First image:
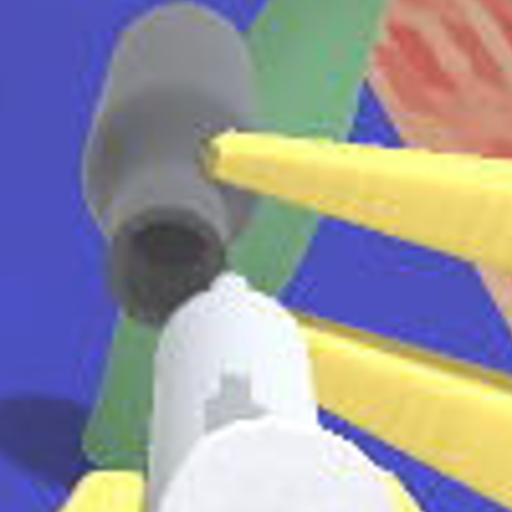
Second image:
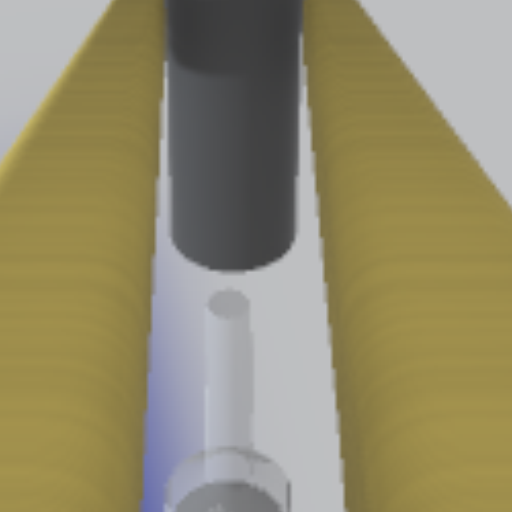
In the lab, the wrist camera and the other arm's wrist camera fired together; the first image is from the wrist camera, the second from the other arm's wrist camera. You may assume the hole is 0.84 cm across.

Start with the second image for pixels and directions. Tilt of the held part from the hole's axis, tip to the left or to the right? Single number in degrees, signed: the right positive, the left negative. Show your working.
Tip at (229, 303)
20 mm back along its center line: (228, 466)
If it were straight, that would be at (228, 466)
The difference has a component of 0.0 px to the right
At about 10.97 px/mm, that's 0.0 / 10.97 = 0.0 mm
Its back end leans asin(0.0 / 20) = 0° that way
Answer: 0
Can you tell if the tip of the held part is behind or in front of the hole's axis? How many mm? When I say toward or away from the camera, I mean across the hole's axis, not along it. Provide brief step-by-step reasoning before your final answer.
The second image: tip at (229, 303), hole at (233, 230)
The first image: tip at (229, 294), hole at (166, 268)
Let g be the gap along the axis, d the offset away from the second image's camera, and s the offset to the right in the second image
s ≈ -0.3 mm
In the second image it looks 6.3 mm out along the axis: 0.76 g - 0.65 d = 6.3
In the first image it looks 5.6 mm across the axis (right is positive): -0.97 d - 0.25 s = 5.6
Solving: g = 3.4 mm, d = -5.7 mm
Answer: in front, 5.7 mm
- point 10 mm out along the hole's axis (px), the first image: (164, 293)
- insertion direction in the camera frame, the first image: [0.01, -0.31, 0.95]
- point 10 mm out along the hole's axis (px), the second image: (232, 315)
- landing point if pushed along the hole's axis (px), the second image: (229, 273)
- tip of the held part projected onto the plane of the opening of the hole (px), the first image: (229, 285)
